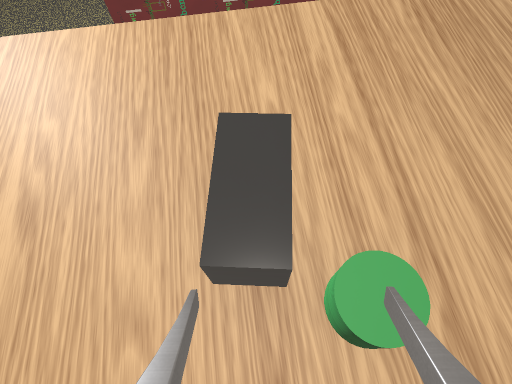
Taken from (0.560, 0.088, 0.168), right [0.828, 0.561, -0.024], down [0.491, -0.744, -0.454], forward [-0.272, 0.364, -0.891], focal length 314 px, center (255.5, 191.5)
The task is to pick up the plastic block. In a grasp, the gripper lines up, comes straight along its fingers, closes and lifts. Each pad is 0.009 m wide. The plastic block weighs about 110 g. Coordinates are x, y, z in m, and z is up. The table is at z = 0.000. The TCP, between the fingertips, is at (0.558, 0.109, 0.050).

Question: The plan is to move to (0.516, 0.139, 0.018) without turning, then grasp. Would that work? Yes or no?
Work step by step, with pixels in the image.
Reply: Open fingertips: (183, 209) and (311, 207)
Their height above the table: 0.018 m
Way in: clear.
The fingers overlap it by 0.039 m from their tips.
Width at the pads: 0.039 m
Once gripped, the pads press on it head-on.
Weight: about 110 g
Center of mass: (252, 198)
The pads can hold that.
Answer: Yes

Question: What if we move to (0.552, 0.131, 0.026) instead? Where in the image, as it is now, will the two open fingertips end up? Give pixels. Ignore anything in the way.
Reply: (227, 254) and (373, 252)
